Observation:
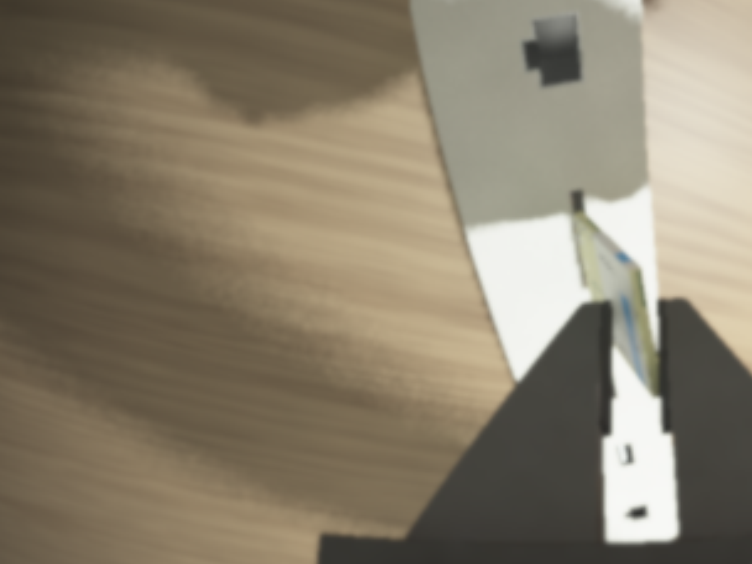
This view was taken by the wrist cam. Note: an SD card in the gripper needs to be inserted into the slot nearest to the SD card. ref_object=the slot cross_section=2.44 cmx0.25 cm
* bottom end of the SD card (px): (588, 267)
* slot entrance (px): (584, 241)
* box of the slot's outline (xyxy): [569, 189, 597, 287]
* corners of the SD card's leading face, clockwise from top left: (572, 213), (583, 210), (604, 316), (594, 320)
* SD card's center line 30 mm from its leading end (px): (643, 332)
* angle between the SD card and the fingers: 36.4 degrees
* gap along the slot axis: 3.4 mm
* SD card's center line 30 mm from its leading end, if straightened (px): (609, 380)
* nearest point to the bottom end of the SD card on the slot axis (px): (585, 251)
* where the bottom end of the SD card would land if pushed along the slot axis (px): (587, 257)

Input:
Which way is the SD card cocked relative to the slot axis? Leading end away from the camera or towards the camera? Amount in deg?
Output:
away, 15.5 degrees

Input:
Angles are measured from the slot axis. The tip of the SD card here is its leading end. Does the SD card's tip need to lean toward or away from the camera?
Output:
It needs to lean toward the camera.

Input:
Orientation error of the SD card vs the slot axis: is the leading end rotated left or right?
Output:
left

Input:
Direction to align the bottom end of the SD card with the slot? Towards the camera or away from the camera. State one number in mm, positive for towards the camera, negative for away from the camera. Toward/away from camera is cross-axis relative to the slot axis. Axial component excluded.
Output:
4.1

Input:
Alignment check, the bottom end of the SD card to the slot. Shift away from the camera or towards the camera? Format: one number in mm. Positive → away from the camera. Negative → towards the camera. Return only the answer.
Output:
-4.1
